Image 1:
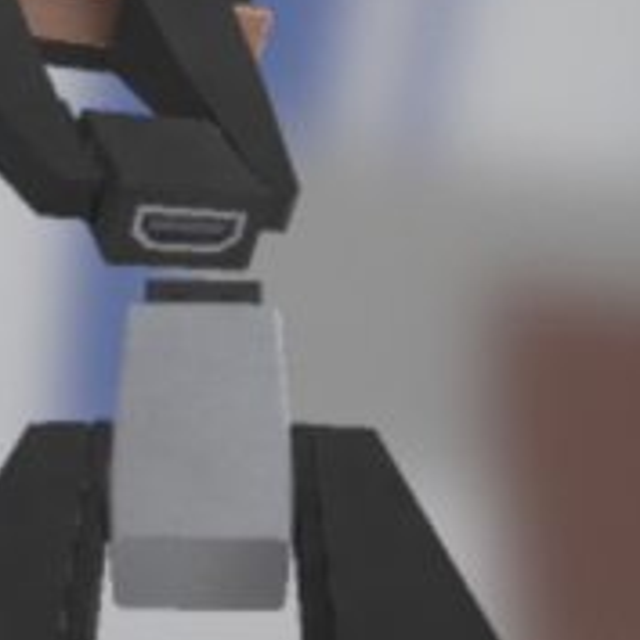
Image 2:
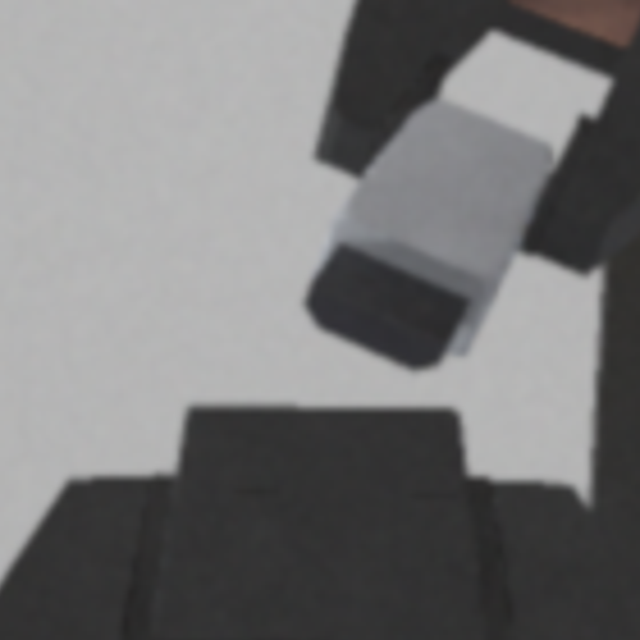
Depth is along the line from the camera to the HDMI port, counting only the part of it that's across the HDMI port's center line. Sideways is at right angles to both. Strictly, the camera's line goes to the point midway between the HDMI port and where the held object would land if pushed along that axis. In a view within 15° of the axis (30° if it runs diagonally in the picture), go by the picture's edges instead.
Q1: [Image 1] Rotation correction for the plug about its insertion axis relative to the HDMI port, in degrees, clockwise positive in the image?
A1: +15

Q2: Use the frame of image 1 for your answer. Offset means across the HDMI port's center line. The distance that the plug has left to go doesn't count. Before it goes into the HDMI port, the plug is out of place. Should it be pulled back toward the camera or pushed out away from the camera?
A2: Pushed out

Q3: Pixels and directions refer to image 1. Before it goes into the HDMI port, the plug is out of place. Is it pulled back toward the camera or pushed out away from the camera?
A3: Pulled back

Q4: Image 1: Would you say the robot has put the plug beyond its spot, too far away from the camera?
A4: No

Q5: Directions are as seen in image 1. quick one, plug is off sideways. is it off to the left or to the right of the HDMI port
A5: to the left

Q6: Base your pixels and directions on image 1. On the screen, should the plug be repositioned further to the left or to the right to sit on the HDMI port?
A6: It should be repositioned further to the right.

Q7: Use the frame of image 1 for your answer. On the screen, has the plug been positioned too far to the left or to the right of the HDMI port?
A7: It has been positioned too far to the left.

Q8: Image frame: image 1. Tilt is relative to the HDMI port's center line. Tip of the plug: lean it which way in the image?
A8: Left

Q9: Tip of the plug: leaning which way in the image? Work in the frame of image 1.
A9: Right

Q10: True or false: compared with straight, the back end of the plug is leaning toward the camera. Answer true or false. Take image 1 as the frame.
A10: true

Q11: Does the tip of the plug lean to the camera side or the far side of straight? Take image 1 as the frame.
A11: It leans to the far side, by 10°.
